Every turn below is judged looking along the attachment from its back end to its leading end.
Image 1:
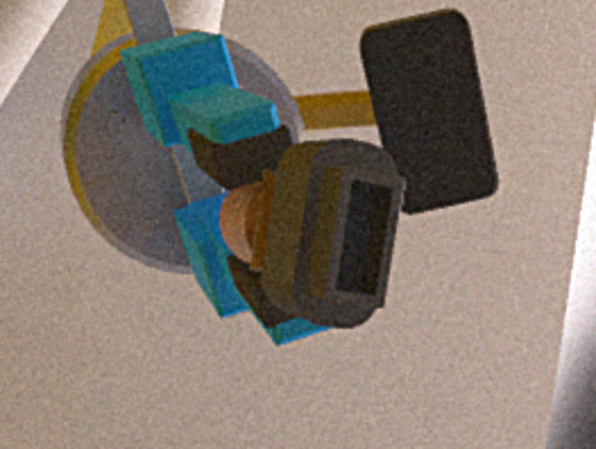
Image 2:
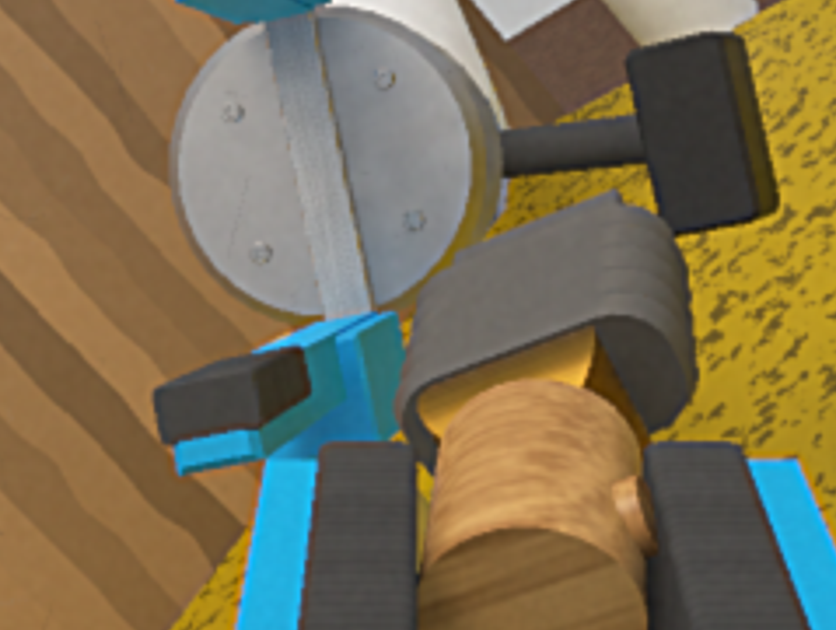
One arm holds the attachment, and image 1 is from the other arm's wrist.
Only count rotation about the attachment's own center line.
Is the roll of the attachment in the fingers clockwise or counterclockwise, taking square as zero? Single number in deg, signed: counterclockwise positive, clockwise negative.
26.8

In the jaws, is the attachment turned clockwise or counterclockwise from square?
counterclockwise

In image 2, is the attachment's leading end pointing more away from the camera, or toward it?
away
